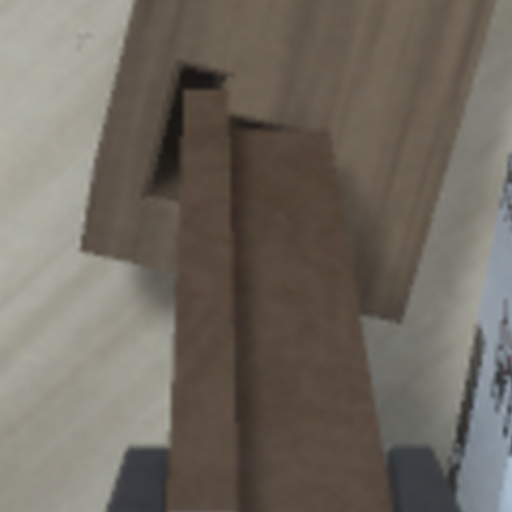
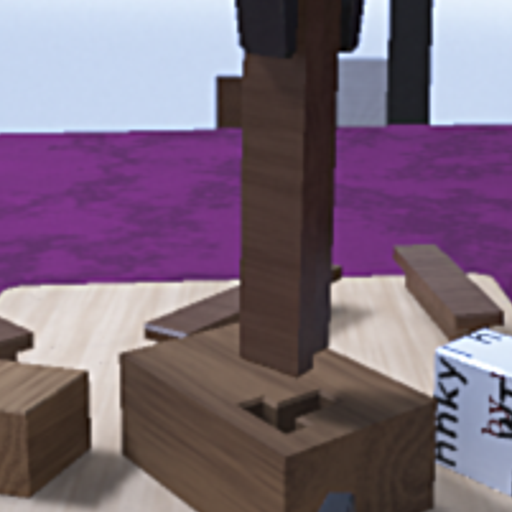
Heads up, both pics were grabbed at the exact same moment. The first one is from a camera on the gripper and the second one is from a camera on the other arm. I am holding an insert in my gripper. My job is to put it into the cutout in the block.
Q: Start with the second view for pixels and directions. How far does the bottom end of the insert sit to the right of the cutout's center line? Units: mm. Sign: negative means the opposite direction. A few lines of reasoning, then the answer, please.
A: Tip at (293, 358), cutout at (297, 406)
Gap along the axis ≈ 10.5 mm
Pushed straight in, it lands at (293, 398)
Its miss has a component of 3.9 px left
Scale that way ≈ 4.2 px/mm
Offset = 3.9 / 4.2 = 0.9 mm
Final answer: -0.9
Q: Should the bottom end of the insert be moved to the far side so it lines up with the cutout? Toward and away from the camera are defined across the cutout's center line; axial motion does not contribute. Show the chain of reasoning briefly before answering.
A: The second view: tip at (293, 358), cutout at (297, 406)
The first view: tip at (256, 154), cutout at (233, 149)
Let g be the gap along the axis, d the offset away from the second view's camera, and s the offset to the right in the second view
s ≈ -0.9 mm
In the second view it looks 11.4 mm out along the axis: 0.91 g + 0.42 d = 11.4
In the first view it looks 2.9 mm across the axis (right is positive): 0.78 d + 0.62 s = 2.9
Solving: g = 10.5 mm, d = 4.4 mm
Final answer: No
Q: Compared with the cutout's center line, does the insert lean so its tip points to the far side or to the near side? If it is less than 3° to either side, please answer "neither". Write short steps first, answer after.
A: If it were straight, the insert would be seen about 68° from end-on
It's seen about 67° from end-on
Its tail end leans 68 - 67 = 1° to the near side, so its tip points to the far side
Final answer: neither
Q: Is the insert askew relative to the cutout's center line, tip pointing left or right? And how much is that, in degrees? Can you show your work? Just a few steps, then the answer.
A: Tip at (293, 358)
50 mm back along its center line: (298, 157)
If it were straight, that would be at (294, 156)
The difference has a component of 3.7 px right
At about 4.37 px/mm, that's 3.7 / 4.37 = 0.8 mm
Its tail end leans asin(0.8 / 50) = 1° that way, so its tip points left
Final answer: 1° left
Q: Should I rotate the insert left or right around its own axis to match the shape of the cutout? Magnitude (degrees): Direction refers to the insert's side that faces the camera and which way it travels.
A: 14° left
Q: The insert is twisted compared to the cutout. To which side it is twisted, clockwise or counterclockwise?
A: Counterclockwise
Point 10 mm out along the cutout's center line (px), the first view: (234, 179)
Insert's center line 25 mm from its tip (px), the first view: (262, 244)
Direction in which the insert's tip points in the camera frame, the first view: [0.00, -0.25, 0.97]
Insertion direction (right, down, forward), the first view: [-0.01, -0.22, 0.97]
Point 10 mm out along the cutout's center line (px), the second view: (297, 367)
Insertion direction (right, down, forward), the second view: [-0.04, 0.98, 0.19]
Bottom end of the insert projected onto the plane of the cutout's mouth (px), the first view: (254, 123)
